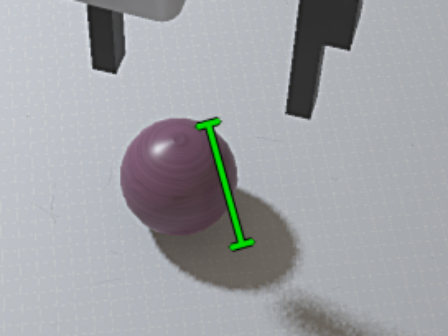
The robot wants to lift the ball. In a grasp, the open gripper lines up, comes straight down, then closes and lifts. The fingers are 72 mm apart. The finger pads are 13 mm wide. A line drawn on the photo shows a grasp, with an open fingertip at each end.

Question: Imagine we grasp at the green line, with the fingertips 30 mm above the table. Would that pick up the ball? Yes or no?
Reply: No
